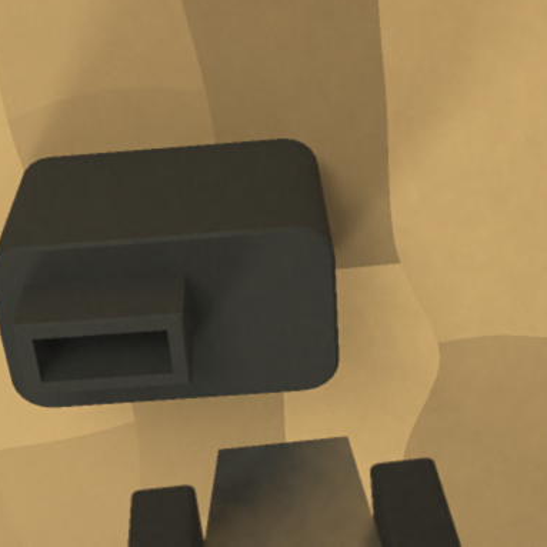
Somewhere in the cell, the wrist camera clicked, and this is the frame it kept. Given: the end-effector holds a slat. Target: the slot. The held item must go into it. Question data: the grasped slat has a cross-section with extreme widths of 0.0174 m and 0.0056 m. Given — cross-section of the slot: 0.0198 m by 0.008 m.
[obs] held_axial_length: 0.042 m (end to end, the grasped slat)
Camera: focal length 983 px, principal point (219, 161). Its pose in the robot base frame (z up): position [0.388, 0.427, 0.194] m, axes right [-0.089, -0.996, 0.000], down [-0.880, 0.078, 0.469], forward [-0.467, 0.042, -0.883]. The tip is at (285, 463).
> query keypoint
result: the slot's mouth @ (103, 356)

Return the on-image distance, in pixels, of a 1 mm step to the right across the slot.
6.8
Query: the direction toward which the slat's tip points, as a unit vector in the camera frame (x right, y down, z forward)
[0.04, 0.00, 1.00]
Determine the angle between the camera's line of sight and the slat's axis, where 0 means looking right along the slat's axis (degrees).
17 deg
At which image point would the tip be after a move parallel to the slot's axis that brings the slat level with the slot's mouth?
(278, 380)
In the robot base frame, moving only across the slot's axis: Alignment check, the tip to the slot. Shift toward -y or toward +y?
+y
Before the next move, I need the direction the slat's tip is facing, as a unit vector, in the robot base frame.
[-0.47, 0.00, -0.88]
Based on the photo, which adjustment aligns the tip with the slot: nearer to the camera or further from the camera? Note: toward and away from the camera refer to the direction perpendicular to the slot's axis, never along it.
Nearer
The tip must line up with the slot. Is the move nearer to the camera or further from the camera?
Nearer
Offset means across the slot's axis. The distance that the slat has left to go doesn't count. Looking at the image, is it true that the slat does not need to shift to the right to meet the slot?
Yes
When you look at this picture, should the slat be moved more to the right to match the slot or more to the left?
left
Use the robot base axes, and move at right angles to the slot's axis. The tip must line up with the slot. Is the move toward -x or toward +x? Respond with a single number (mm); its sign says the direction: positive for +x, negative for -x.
6.8
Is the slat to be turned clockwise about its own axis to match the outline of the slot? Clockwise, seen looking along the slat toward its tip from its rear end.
Yes
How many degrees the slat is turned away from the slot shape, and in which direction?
2° counterclockwise
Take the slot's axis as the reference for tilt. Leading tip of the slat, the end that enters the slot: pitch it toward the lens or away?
Toward the lens
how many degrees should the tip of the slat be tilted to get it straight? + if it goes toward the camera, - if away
+28°
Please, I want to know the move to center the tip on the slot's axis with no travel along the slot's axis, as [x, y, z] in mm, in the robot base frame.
[6.8, 25.3, 0.0]
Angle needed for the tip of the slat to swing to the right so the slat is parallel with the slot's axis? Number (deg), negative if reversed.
-4
